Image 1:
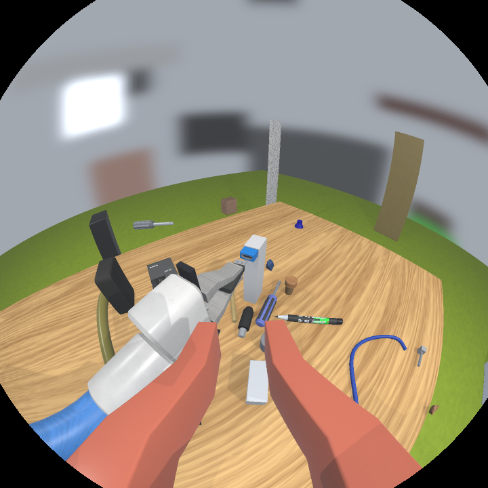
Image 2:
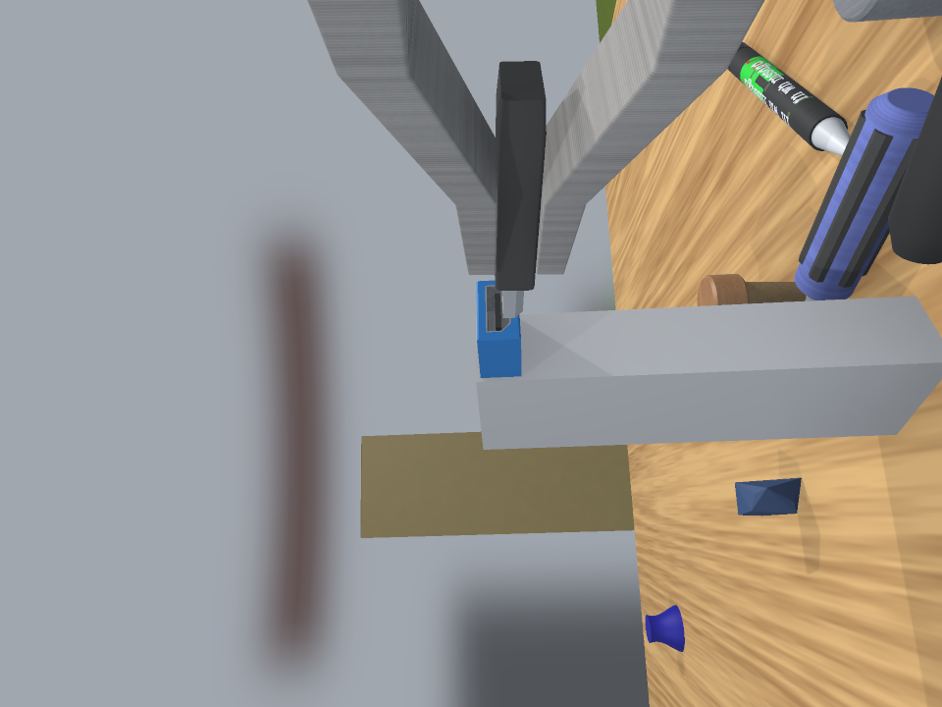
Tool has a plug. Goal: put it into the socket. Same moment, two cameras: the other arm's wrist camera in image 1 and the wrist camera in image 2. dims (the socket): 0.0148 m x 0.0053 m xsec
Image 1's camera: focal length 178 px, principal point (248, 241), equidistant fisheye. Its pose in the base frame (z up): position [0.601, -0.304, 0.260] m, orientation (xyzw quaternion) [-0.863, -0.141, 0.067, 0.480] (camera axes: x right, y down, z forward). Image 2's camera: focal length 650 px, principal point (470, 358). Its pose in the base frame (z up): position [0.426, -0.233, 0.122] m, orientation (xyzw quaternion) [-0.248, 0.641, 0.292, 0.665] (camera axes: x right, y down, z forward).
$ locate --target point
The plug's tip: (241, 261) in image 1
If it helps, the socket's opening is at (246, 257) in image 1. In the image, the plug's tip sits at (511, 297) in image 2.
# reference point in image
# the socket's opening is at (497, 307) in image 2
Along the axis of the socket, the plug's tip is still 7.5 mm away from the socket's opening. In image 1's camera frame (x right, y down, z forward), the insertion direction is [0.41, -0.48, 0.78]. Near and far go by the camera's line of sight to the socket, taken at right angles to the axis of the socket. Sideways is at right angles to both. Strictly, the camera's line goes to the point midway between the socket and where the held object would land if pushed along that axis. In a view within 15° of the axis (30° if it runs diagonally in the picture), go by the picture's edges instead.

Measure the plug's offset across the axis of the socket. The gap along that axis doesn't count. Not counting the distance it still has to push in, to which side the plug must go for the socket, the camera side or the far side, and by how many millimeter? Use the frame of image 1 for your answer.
To the camera side, 5 mm.
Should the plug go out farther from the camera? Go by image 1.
No
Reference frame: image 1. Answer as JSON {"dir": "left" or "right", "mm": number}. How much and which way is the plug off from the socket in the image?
{"dir": "left", "mm": 2}
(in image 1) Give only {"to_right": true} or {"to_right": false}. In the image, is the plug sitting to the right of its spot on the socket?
{"to_right": false}
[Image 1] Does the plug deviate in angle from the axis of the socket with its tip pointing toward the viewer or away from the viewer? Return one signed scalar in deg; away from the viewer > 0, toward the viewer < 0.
-1
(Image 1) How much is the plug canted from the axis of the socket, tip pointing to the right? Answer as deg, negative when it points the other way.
-5
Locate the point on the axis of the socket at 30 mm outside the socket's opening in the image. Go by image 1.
(235, 271)
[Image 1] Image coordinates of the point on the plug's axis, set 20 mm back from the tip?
(234, 272)
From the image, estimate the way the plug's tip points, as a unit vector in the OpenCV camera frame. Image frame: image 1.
[0.34, -0.54, 0.77]
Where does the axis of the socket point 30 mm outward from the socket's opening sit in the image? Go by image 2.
(492, 206)
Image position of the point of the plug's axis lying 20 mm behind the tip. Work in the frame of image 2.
(515, 224)
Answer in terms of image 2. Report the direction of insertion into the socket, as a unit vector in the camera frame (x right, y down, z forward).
[0.07, 0.63, 0.77]
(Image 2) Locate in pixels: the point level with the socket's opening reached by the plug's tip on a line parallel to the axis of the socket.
(512, 319)
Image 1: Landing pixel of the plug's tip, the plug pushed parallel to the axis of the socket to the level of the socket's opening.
(243, 258)
